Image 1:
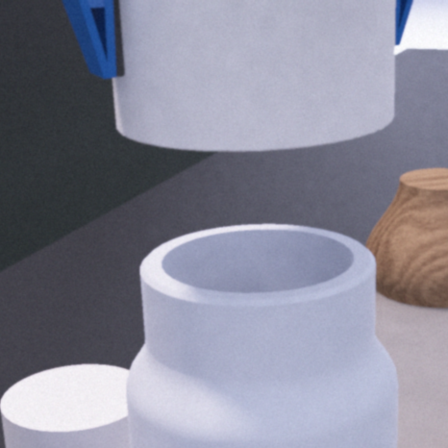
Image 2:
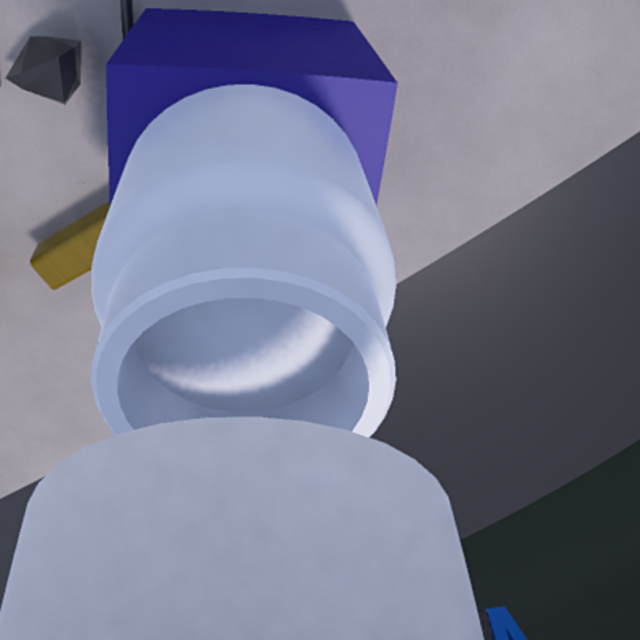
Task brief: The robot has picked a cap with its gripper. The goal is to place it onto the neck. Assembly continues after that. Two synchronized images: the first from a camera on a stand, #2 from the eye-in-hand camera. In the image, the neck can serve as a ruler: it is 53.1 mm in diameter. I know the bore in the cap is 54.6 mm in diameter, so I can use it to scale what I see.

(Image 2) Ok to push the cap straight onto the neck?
Yes. It's lined up and straight, so push it straight on.

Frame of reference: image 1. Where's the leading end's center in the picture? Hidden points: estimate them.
(255, 118)

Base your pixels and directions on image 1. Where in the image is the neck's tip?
(257, 258)

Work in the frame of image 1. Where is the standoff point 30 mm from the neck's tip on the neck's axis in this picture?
(253, 127)

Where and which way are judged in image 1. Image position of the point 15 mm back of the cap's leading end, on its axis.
(252, 48)

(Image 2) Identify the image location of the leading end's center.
(239, 557)

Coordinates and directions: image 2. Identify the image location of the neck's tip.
(243, 398)

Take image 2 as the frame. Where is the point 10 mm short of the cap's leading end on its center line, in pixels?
(239, 620)

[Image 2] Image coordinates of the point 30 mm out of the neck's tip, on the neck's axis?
(242, 547)

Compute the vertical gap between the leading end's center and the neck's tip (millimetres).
31.7

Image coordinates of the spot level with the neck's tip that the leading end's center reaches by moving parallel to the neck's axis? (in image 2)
(240, 398)

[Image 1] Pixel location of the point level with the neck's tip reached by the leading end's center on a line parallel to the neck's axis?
(259, 258)
